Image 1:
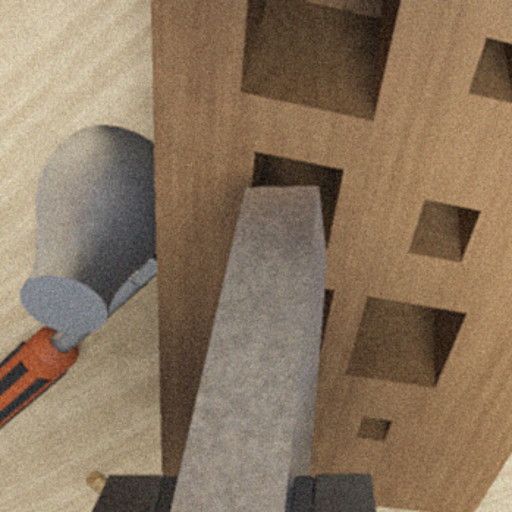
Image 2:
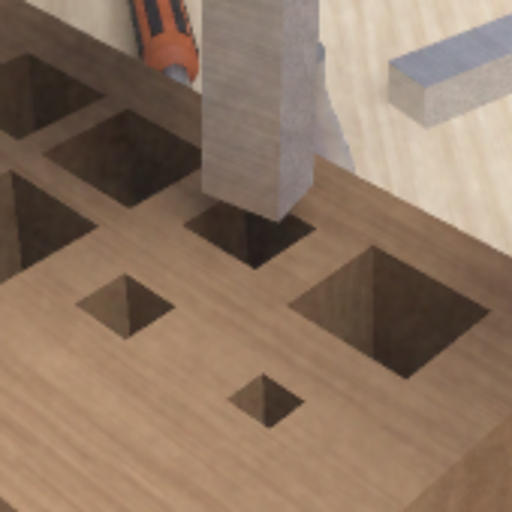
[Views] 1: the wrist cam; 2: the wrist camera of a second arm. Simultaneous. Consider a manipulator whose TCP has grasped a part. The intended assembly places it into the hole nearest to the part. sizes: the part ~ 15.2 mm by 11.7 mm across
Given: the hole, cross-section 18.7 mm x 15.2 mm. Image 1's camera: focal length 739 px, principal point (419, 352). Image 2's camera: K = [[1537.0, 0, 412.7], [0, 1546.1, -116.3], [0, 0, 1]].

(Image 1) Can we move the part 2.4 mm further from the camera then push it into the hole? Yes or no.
No. Tilt the part's rear end 4 degrees further from the camera, pivoting on its tip. Turn it 14 degrees clockwise, as seen from its rear end. Then make that move, and push it straight in.
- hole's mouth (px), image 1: (293, 203)
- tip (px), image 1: (288, 225)
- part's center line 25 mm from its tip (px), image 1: (273, 325)
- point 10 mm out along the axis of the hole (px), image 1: (287, 240)
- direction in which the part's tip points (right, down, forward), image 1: [-0.04, -0.71, 0.71]
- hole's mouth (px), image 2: (249, 226)
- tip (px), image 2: (258, 189)
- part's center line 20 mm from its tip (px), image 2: (259, 93)
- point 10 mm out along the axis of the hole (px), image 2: (247, 179)
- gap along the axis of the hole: 8.9 mm
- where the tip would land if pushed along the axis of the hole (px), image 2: (259, 231)
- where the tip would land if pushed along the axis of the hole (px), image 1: (293, 192)
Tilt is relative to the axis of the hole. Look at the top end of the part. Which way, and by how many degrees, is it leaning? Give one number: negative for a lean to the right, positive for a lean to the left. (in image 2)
-2°
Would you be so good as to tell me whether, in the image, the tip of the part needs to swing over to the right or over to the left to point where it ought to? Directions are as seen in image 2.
It needs to swing 2° over to the right.
